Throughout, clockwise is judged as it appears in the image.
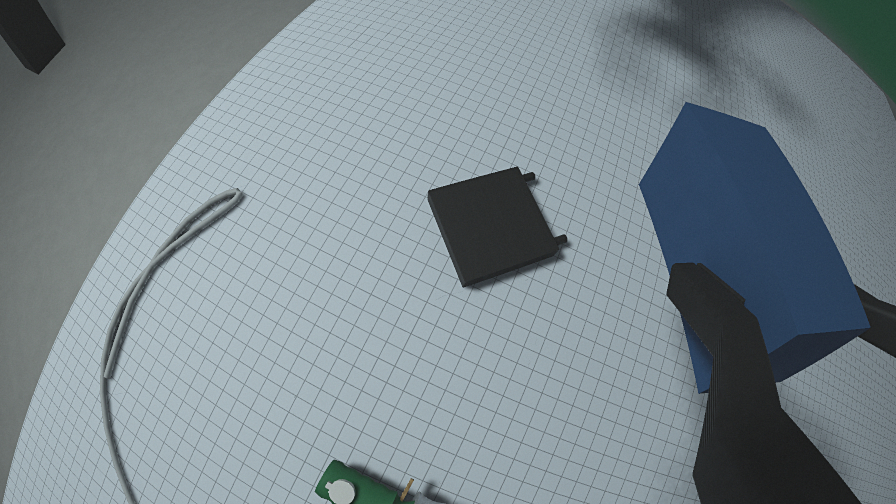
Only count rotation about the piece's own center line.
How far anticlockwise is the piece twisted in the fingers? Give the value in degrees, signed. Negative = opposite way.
-8.1
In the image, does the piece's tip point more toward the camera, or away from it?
away
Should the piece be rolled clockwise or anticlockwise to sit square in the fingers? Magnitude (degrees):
anticlockwise, 8.1°
